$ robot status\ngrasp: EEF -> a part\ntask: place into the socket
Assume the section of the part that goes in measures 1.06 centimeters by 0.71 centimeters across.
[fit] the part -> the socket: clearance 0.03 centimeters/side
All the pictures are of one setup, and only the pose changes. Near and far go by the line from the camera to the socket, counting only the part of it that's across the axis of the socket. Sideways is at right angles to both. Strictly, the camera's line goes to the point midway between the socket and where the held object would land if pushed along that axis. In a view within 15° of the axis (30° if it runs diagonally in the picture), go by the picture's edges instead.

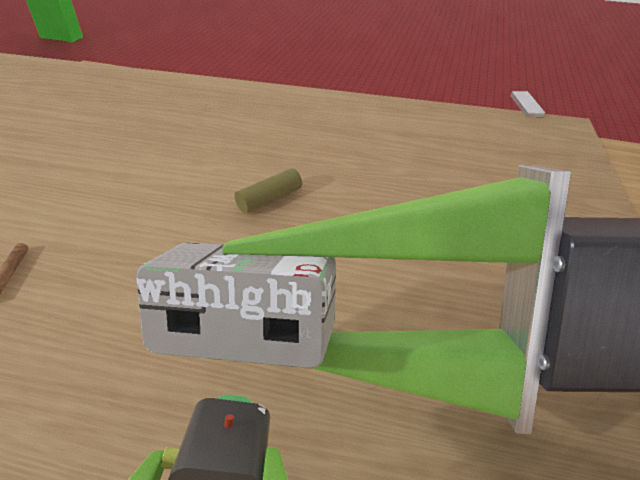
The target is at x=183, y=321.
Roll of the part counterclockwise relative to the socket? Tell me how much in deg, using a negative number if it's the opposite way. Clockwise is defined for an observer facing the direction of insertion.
-9

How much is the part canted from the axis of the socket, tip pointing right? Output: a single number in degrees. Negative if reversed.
-10

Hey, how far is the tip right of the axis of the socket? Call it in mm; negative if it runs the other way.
+28

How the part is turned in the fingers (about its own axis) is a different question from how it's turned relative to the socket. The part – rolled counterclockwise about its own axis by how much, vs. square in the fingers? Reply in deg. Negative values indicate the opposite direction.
-9
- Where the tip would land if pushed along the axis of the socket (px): x=242, y=389
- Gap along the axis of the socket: 6 mm

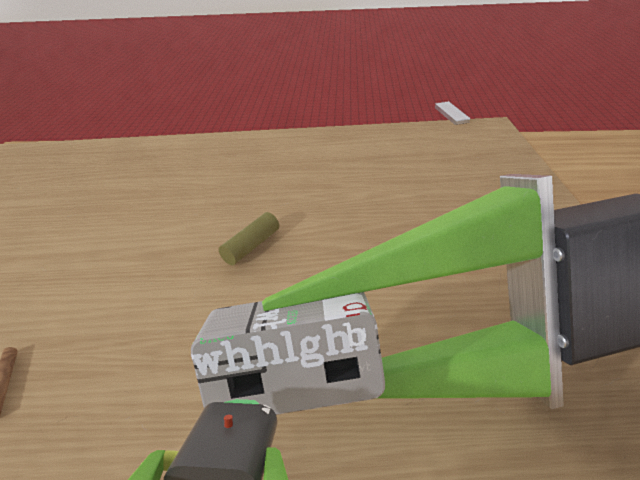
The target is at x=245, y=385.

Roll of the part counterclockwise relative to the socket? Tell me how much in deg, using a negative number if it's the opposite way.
-10

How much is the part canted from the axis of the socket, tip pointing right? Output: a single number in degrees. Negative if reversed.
+6

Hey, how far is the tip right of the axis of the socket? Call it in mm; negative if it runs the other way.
+1

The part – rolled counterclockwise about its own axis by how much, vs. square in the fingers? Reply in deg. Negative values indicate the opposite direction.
0
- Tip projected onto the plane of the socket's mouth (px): x=248, y=392
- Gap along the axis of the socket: 8 mm

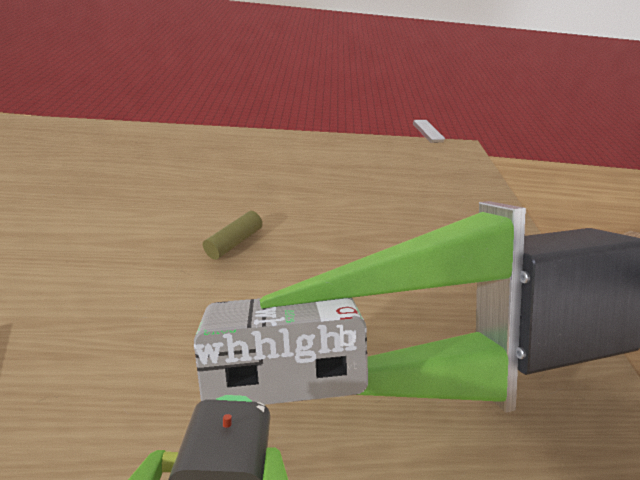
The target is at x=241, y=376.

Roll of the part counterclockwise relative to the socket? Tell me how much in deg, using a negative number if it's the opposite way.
-8

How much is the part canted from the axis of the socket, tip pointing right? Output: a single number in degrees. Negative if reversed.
+3

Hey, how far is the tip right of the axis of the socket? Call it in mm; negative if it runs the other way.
-1

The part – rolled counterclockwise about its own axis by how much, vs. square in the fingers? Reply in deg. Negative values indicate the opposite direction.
-5
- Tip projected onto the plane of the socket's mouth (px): x=239, y=370
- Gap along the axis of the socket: 19 mm

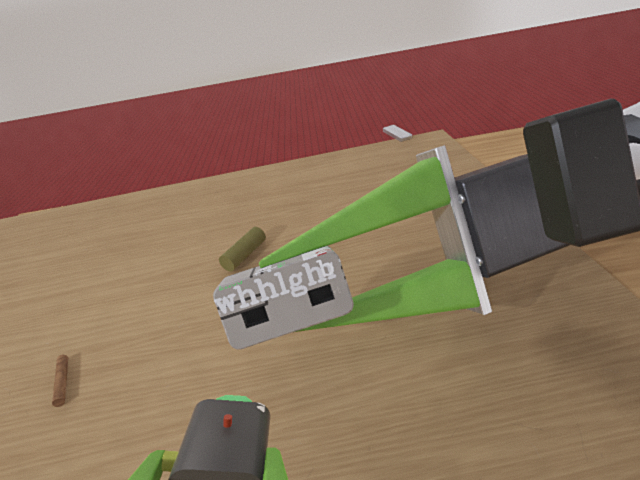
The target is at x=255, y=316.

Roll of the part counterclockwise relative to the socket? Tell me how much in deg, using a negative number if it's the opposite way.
-24

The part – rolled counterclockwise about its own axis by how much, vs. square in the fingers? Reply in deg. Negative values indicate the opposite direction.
-6
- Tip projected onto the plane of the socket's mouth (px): x=251, y=336

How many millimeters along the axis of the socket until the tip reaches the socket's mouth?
Hard to tell when looking along the axis: probably 52 to 74 mm. A side view would settle it.

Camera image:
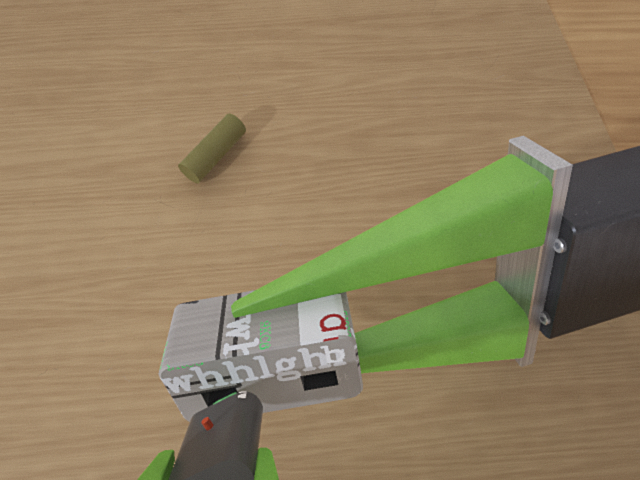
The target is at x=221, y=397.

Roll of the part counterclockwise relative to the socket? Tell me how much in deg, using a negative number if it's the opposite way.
+17

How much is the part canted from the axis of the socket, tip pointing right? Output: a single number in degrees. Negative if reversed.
+6

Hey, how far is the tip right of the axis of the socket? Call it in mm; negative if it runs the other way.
+3

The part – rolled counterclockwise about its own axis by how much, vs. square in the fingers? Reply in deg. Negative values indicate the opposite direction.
+28
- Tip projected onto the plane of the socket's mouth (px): x=231, y=391
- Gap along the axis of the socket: 4 mm

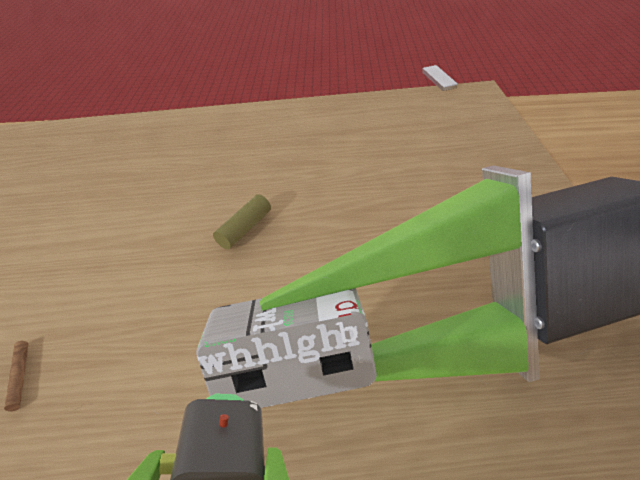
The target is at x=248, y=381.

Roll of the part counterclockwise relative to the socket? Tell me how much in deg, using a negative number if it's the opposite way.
-20

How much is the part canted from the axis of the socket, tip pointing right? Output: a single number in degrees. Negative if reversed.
-5

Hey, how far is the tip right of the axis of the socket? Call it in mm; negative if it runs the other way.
-7

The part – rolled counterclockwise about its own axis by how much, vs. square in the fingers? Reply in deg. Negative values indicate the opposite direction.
-8
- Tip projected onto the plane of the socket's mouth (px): x=232, y=363
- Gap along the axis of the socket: 19 mm

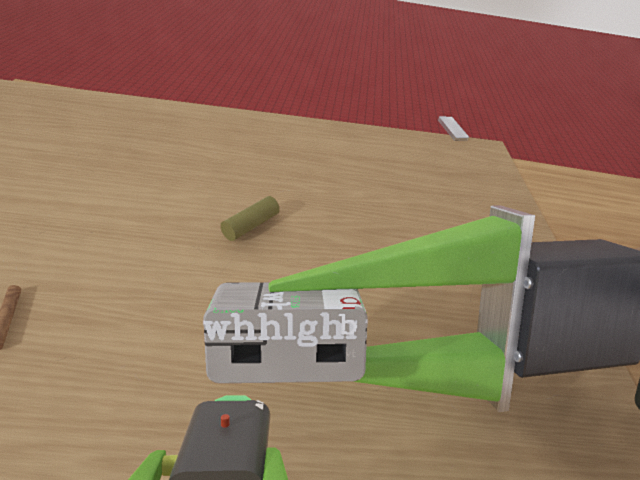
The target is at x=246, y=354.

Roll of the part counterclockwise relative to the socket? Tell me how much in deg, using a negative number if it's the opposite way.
0

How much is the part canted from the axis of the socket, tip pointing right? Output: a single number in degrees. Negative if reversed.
0

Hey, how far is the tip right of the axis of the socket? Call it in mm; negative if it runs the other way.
0

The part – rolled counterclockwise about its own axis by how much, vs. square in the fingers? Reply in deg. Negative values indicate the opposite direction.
0
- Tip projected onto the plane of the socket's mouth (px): x=246, y=354
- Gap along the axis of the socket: 29 mm

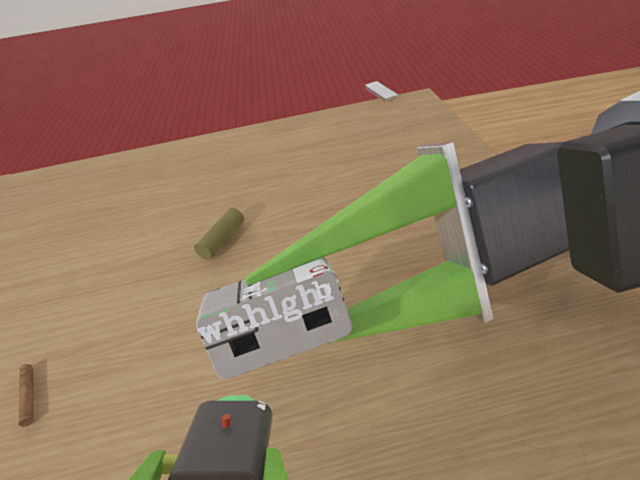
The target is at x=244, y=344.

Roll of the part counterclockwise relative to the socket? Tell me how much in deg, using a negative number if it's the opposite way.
-18

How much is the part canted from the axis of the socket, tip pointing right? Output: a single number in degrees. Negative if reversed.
+8

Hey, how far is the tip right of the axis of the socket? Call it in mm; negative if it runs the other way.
-1

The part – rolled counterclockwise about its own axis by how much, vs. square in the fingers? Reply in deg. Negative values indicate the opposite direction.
0
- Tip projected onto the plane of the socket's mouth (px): x=241, y=336
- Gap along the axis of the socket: 46 mm
